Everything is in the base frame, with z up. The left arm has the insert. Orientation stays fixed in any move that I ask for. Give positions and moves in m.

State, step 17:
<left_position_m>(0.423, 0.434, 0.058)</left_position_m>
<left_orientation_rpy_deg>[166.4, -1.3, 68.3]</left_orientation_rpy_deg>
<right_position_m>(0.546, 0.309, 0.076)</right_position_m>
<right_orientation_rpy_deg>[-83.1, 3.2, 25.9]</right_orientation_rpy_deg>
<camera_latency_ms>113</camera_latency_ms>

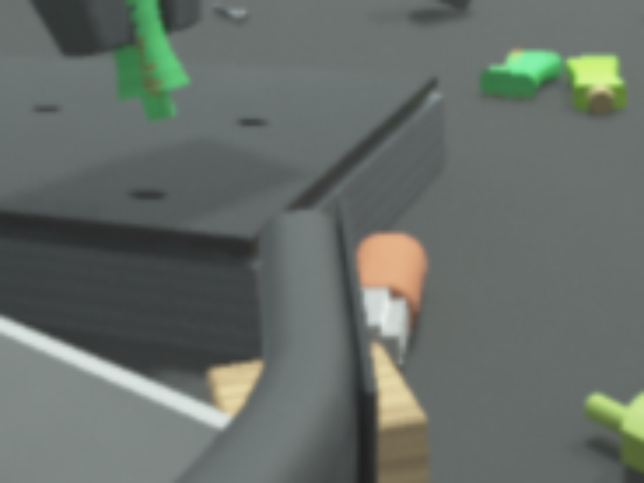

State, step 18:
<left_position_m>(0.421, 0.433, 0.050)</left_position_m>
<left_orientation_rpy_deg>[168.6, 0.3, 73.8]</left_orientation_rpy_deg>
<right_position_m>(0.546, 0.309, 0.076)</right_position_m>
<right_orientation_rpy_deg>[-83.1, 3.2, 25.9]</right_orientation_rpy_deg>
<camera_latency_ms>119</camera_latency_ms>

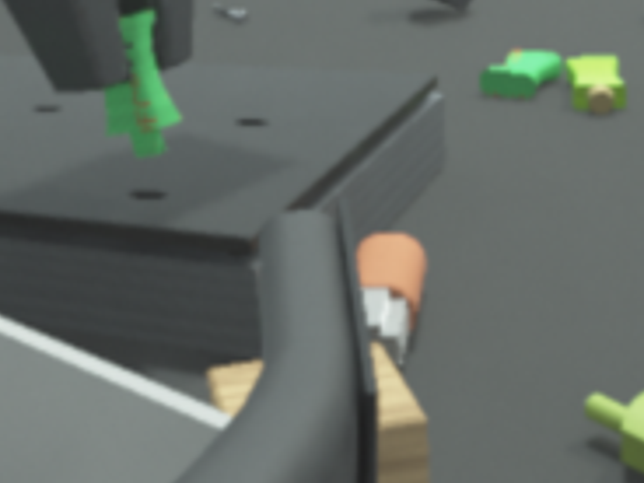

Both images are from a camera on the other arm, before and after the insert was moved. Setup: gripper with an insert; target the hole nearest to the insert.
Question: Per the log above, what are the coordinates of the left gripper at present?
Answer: (0.421, 0.433, 0.050)
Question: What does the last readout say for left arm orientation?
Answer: [168.6, 0.3, 73.8]
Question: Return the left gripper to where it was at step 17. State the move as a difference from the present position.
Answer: (0.002, 0.001, 0.008)
